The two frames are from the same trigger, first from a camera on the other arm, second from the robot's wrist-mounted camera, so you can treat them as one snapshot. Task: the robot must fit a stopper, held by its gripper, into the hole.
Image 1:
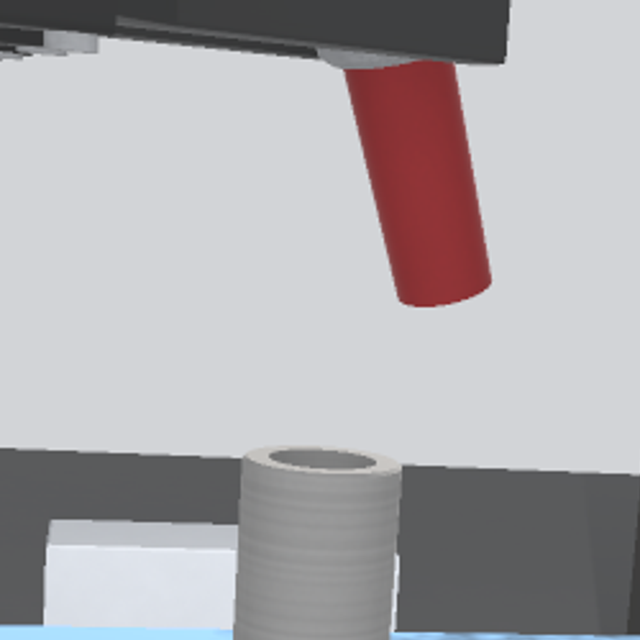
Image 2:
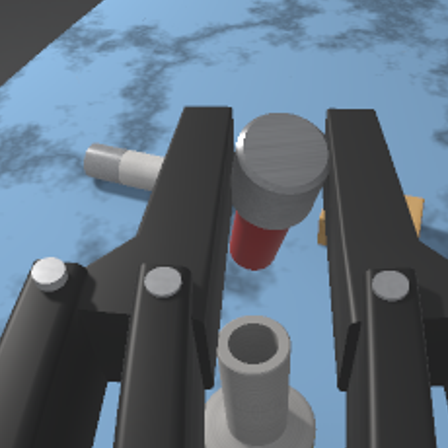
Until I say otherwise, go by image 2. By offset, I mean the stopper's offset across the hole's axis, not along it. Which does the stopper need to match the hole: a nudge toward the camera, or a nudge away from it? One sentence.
It needs a nudge toward the camera.

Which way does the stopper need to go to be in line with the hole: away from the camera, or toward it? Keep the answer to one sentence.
It needs to go toward the camera.

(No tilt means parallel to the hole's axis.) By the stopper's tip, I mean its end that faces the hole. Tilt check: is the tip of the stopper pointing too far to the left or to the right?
left

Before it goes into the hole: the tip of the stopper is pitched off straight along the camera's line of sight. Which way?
Away from the lens

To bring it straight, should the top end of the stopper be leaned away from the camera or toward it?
Lean it 21 degrees away from the camera.
